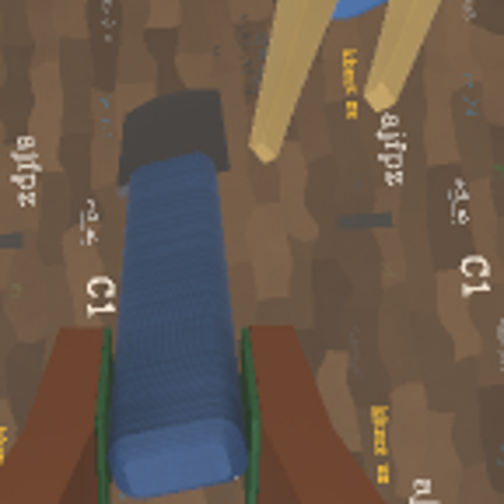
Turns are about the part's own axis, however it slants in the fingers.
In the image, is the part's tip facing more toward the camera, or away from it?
away
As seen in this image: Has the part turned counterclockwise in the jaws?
yes
